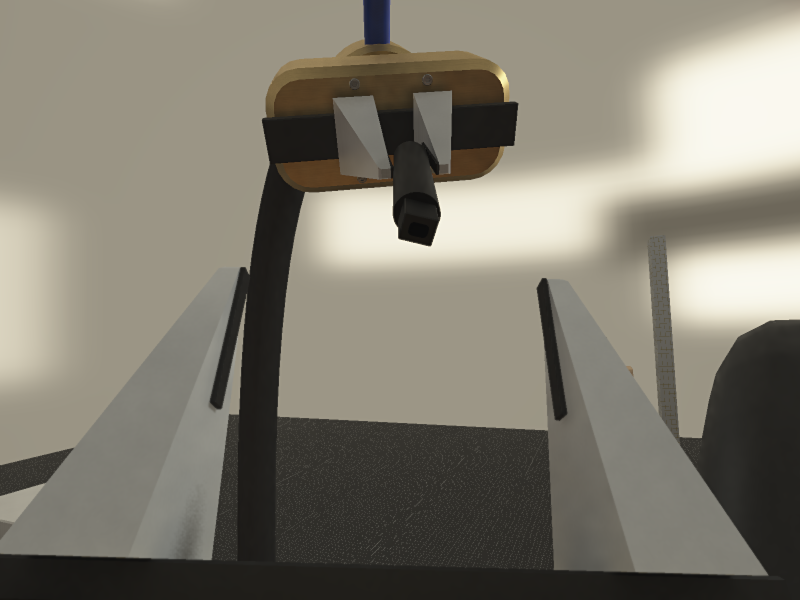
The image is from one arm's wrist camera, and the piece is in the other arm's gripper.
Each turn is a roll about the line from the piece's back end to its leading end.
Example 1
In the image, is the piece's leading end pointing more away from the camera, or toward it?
toward
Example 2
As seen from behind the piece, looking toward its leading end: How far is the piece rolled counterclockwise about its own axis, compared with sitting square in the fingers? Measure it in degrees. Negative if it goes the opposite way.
17
